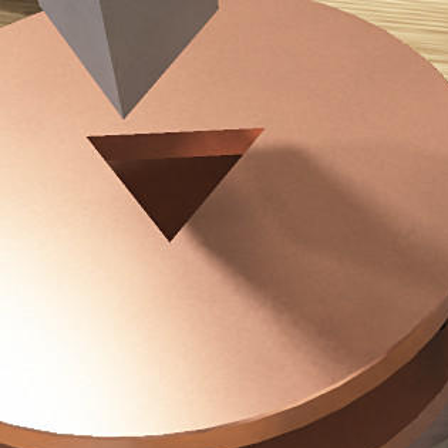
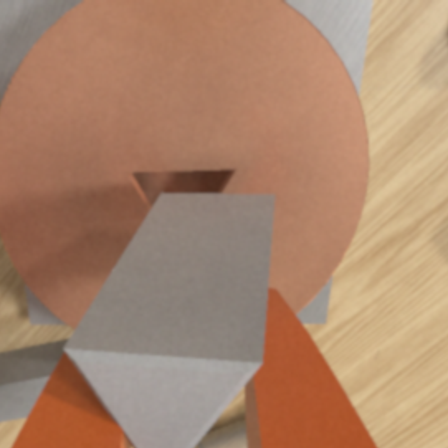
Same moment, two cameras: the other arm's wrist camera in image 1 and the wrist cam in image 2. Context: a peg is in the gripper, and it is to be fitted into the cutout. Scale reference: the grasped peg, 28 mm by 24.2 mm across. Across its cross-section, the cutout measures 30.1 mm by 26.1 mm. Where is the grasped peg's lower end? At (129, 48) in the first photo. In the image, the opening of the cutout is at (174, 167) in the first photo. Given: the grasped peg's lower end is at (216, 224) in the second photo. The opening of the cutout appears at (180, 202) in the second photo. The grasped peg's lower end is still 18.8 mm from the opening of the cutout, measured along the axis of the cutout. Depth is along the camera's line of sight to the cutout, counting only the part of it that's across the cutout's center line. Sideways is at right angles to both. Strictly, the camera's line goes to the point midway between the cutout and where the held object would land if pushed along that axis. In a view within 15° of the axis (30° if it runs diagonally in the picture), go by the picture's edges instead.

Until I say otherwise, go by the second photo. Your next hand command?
Swing the peg's back end 8° to the right, pivoting on its leading end. Move the peg 9.1 mm to the left and 1.2 mm nearer to the camera. Then slide it straight in.
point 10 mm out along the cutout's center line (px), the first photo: (163, 122)
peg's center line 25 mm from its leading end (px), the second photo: (205, 259)
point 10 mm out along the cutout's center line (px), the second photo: (180, 213)
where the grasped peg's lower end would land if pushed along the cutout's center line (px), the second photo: (213, 203)
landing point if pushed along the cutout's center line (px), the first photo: (151, 135)
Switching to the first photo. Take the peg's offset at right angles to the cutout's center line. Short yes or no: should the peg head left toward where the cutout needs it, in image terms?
No
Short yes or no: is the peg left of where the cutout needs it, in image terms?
Yes
